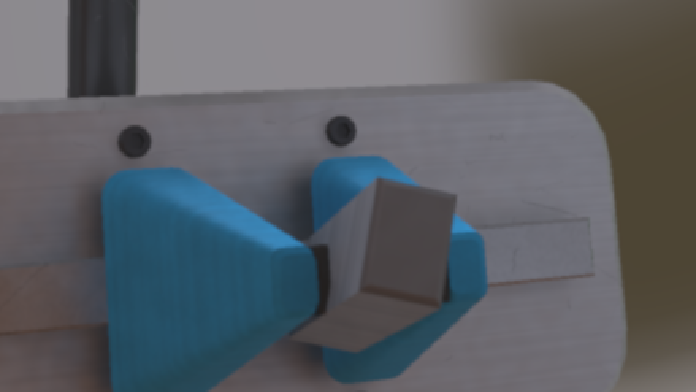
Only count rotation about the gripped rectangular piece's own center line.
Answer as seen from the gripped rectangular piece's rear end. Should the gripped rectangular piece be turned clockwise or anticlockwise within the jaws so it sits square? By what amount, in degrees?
18° clockwise

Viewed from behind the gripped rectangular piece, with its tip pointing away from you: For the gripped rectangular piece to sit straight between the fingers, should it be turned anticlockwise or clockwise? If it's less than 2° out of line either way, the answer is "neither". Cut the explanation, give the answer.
clockwise

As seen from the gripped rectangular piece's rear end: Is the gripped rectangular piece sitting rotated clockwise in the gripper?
no

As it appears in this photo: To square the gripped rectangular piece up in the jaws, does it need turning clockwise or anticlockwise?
anticlockwise
